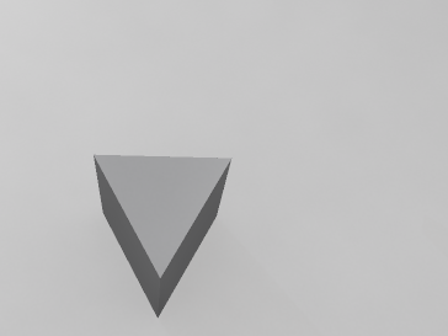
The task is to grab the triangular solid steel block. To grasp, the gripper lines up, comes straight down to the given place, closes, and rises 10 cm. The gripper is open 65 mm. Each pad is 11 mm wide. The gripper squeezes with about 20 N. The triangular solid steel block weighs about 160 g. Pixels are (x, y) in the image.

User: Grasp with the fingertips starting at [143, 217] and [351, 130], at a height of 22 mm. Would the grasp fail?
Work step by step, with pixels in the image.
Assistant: Way in: a finger hits the triangular solid steel block at [128, 180].
Answer: Yes
